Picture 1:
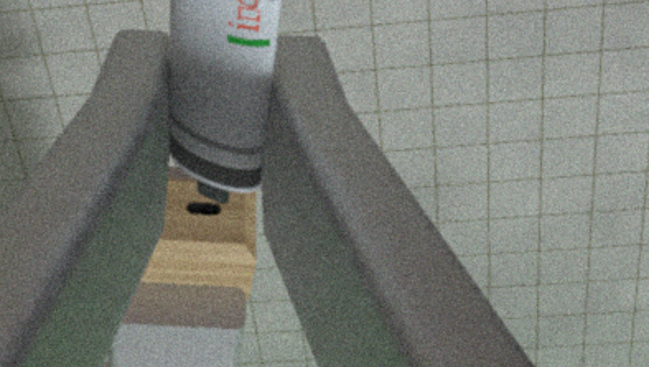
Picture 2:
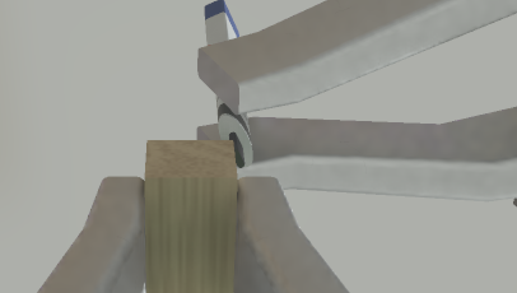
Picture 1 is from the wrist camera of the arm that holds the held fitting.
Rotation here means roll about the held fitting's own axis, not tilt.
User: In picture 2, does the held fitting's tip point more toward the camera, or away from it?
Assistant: toward
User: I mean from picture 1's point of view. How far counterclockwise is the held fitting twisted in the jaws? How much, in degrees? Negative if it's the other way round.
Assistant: -25
